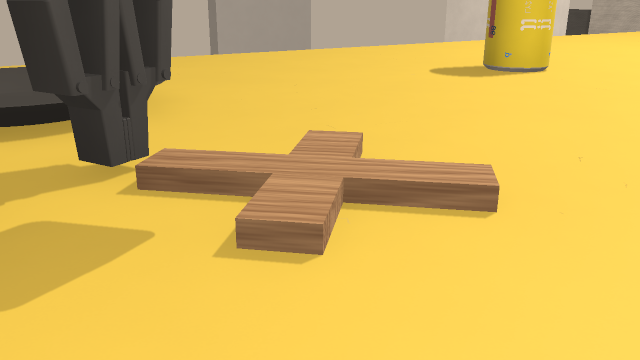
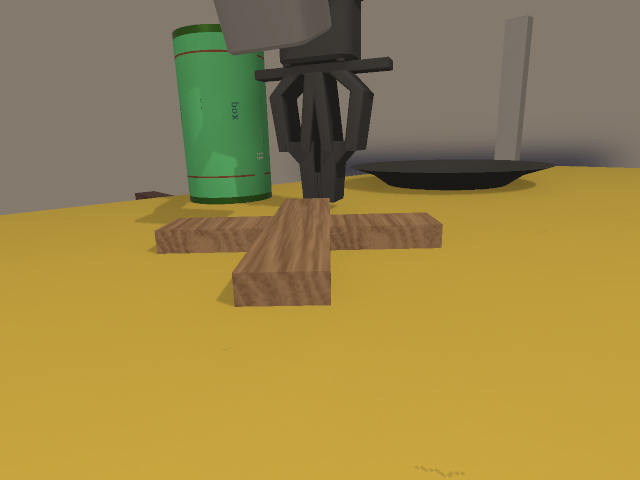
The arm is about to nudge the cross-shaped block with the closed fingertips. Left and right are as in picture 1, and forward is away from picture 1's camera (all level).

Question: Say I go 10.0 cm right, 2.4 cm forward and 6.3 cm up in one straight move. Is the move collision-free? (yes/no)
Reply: yes
